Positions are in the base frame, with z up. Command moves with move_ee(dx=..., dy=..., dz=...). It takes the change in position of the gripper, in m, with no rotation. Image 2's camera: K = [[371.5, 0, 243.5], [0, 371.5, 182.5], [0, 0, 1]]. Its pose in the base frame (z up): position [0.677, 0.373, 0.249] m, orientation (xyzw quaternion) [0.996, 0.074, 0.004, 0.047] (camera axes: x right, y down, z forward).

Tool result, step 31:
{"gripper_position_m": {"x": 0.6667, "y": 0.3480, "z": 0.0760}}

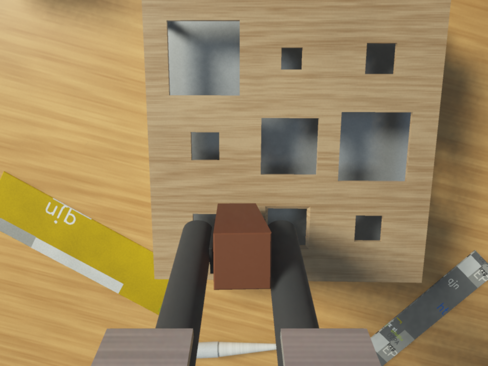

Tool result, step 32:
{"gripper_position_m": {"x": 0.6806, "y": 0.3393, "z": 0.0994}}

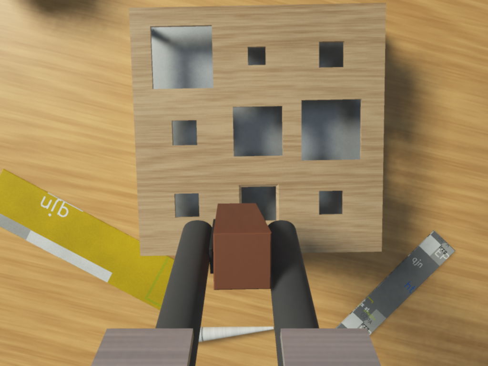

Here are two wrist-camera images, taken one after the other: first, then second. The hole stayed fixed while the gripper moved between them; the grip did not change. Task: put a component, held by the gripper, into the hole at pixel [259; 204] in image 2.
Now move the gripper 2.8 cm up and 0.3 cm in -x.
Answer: move_ee(dx=-0.0030, dy=0.0000, dz=0.0280)

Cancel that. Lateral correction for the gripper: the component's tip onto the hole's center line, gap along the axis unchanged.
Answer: move_ee(dx=0.0110, dy=0.0051, dz=0.0000)

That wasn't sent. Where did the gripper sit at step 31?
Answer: {"x": 0.6667, "y": 0.3480, "z": 0.0760}
